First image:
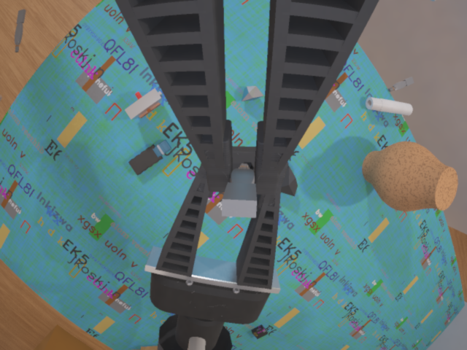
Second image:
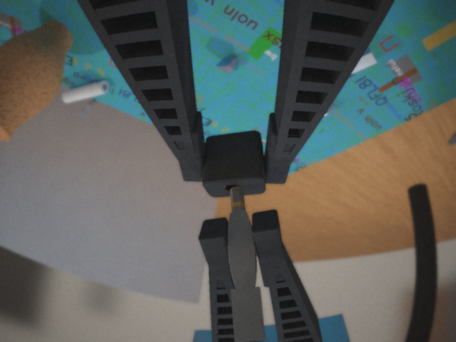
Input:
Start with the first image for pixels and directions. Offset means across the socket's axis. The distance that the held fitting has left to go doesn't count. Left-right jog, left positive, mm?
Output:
-1.8 mm

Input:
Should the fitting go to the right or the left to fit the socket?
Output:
It should go to the right.

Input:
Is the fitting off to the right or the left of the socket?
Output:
It's off to the left.

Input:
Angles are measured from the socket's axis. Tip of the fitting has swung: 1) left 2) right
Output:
2
